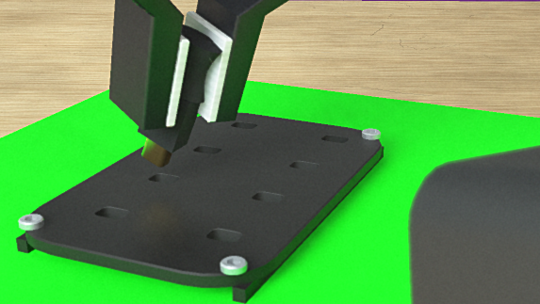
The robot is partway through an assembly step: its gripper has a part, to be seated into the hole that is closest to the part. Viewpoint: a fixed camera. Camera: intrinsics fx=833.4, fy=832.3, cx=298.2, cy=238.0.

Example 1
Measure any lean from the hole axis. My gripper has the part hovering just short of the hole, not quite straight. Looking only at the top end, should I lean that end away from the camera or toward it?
Away from the camera.
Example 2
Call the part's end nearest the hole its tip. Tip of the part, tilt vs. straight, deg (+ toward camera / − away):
-14°
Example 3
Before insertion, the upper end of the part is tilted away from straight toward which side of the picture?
Right
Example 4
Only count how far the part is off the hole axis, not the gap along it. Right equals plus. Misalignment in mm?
-1.9 mm
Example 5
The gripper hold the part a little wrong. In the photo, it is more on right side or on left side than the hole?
Left side
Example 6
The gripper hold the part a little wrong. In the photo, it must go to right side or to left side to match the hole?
Right side
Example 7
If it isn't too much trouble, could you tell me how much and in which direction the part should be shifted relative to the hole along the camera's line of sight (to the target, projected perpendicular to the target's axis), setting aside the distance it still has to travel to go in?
3.0 mm away from the camera
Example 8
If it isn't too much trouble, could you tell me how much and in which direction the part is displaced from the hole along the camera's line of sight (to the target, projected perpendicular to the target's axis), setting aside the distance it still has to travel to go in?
3.0 mm toward the camera
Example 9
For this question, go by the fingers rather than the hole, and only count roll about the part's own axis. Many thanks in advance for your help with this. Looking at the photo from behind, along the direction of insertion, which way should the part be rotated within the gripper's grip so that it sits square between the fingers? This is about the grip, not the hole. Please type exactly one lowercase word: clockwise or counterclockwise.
clockwise
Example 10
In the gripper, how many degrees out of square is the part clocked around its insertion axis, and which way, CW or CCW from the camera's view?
27° CCW
